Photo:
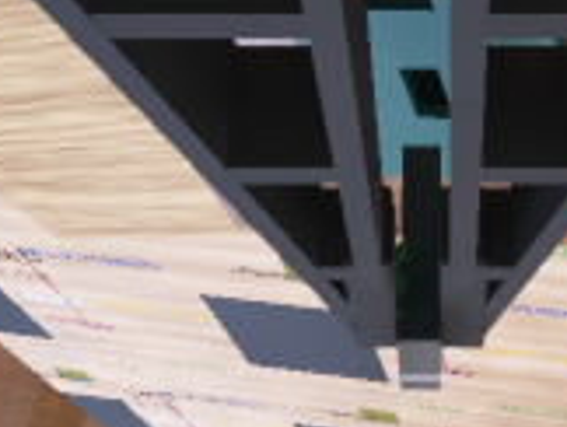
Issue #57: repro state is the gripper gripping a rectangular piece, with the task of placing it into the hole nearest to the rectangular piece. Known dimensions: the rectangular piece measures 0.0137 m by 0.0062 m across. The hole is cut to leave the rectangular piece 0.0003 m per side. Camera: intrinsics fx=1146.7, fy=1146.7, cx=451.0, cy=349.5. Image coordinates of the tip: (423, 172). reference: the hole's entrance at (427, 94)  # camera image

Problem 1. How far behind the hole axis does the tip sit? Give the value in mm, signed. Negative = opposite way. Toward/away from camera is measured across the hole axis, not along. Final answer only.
0
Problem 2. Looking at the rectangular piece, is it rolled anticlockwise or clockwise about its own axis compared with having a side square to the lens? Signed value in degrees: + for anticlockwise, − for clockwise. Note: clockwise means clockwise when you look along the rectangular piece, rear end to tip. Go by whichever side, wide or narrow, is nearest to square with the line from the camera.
1.9
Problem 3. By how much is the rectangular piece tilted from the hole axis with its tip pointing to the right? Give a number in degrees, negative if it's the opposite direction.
-8.0
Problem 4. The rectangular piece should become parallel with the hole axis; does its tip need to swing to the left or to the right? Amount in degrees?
8.0° right
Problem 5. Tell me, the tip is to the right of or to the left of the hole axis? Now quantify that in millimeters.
2 mm right
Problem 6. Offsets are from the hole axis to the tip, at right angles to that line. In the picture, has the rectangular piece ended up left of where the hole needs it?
No
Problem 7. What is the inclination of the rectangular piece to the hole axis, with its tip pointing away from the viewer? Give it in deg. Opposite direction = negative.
12.4
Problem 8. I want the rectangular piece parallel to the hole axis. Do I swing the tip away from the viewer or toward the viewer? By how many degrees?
12.4° toward
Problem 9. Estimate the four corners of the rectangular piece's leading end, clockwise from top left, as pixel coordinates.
(402, 144), (441, 144), (442, 199), (405, 199)
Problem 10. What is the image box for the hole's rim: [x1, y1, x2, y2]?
[398, 67, 454, 118]
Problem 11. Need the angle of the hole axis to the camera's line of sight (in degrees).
57.1
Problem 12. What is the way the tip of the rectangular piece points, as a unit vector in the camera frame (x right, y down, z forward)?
[0.00, -0.85, 0.53]
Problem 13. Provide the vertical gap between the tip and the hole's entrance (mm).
15
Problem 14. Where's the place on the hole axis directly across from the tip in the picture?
(410, 171)
